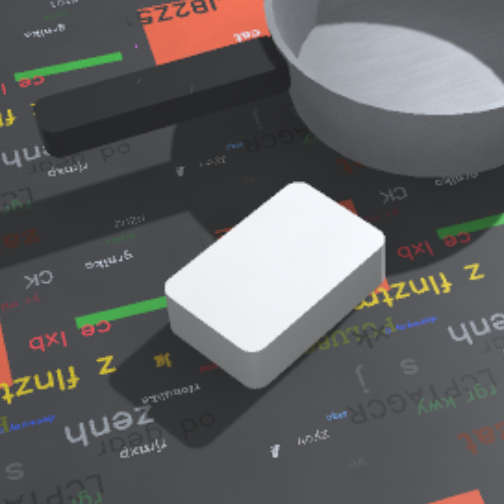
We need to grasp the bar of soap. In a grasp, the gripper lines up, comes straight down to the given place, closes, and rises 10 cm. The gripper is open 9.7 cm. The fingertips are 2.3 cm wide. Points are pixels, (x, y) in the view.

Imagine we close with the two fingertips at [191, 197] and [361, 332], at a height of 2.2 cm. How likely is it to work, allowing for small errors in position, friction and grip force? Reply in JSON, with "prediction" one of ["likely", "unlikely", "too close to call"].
{"prediction": "too close to call"}
